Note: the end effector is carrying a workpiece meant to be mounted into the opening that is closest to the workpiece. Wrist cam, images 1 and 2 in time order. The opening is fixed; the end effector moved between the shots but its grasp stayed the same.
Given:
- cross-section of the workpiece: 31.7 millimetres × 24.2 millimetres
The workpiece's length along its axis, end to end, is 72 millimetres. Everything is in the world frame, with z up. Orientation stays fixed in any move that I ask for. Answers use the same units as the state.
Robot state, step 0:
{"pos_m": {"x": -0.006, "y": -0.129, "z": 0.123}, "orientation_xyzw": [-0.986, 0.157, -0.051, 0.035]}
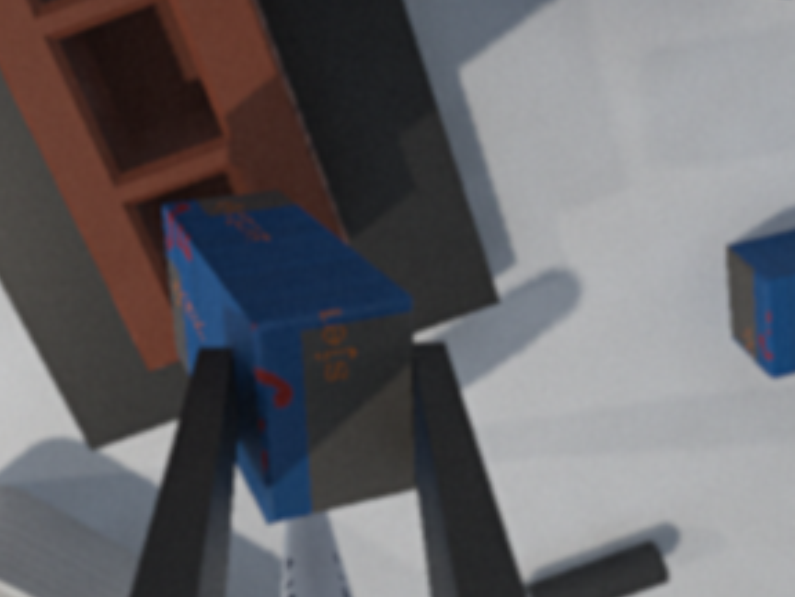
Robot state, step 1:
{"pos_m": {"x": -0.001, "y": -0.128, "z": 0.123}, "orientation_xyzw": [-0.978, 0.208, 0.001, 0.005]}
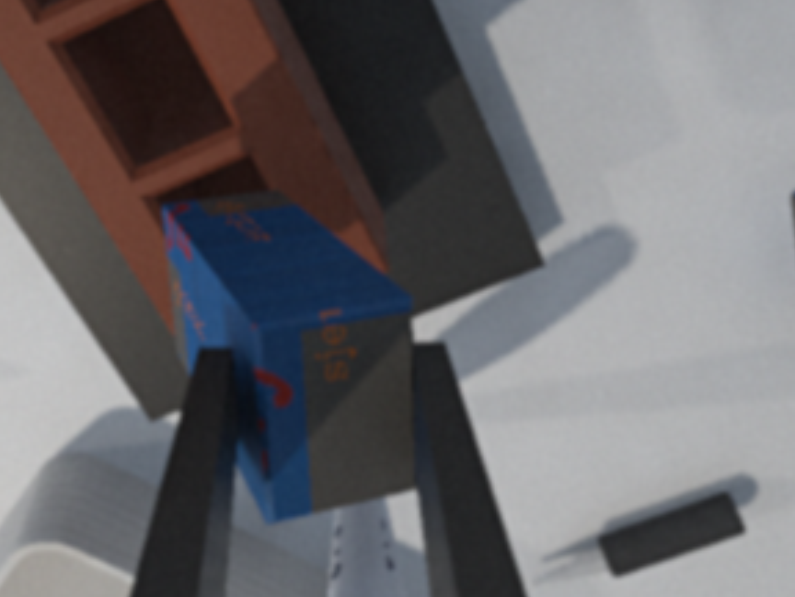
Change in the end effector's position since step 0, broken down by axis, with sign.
{"x": 0.005, "y": 0.001, "z": 0.000}
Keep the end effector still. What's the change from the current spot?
{"x": 0.000, "y": 0.000, "z": 0.000}
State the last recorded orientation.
[-0.978, 0.208, 0.001, 0.005]
